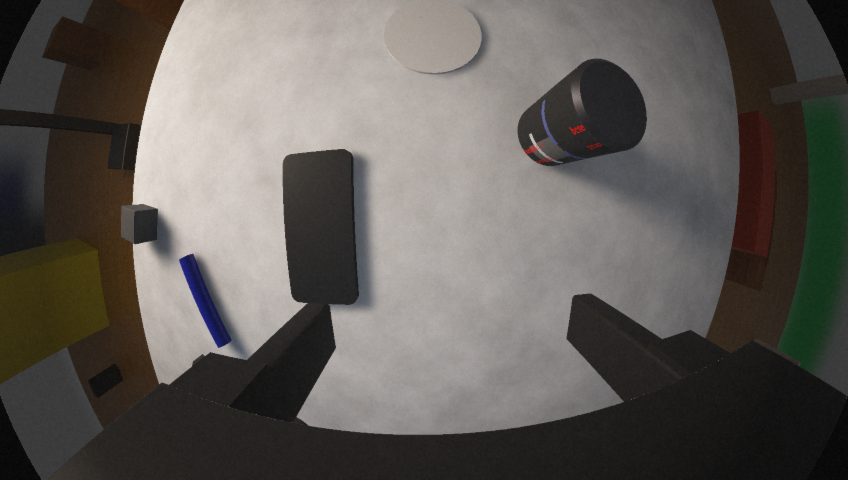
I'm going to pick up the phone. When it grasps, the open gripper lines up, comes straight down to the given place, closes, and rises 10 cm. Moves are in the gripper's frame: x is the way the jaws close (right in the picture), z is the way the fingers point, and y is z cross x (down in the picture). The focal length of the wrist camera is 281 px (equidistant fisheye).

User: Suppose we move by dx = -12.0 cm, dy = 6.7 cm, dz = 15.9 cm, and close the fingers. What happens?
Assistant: The fingers miss it, and close on air.
